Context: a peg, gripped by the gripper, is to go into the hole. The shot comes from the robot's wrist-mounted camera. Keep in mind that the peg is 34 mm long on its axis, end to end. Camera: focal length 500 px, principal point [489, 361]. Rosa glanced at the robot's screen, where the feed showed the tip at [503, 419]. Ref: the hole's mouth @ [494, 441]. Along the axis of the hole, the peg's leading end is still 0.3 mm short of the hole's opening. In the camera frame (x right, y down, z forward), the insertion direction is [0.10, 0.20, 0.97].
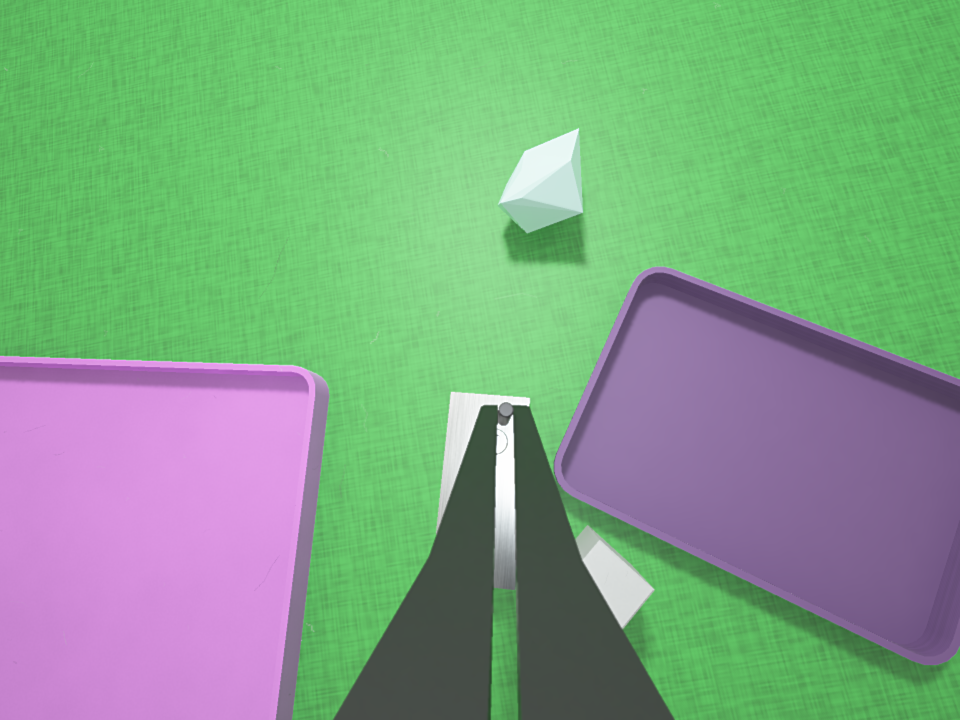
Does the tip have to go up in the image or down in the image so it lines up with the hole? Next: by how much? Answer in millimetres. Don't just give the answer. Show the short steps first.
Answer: Tip at [503, 419], hole at [494, 441]
Gap along the axis ≈ 0.3 mm
Pushed straight in, it lands at [503, 420]
Its miss has a component of 21.2 px up in the image
Scale that way ≈ 2.87 px/mm
Offset = 21.2 / 2.87 = 7.4 mm
=> 7.4 mm down

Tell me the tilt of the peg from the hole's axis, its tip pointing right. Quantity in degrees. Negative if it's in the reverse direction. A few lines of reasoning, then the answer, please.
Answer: Tip at [503, 419]
30 mm back along its center line: [505, 410]
If it were straight, that would be at [496, 410]
The difference has a component of 9.5 px right
At about 3.41 px/mm, that's 9.5 / 3.41 = 2.8 mm
Its rear end leans asin(2.8 / 30) = 5° that way, so its tip points left
=> -5

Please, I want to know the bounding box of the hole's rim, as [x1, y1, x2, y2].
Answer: [487, 433, 501, 448]

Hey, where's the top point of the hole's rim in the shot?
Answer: [494, 433]

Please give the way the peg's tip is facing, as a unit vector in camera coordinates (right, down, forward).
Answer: [0.00, 0.20, 0.98]

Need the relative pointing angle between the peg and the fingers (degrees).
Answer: 38
